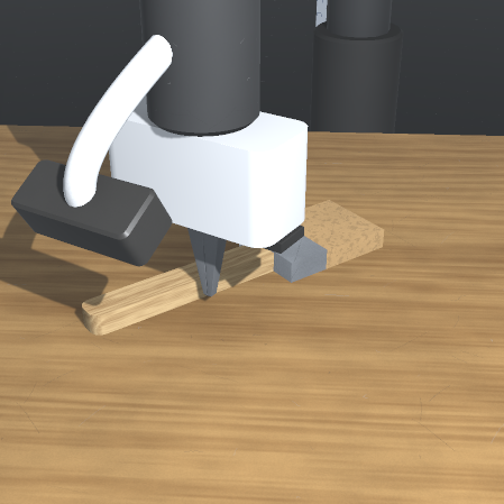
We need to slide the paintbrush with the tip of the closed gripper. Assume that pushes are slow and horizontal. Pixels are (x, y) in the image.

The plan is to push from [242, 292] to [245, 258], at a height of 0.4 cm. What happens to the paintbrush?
It slides, and turns clockwise by about 15° (seen from above).
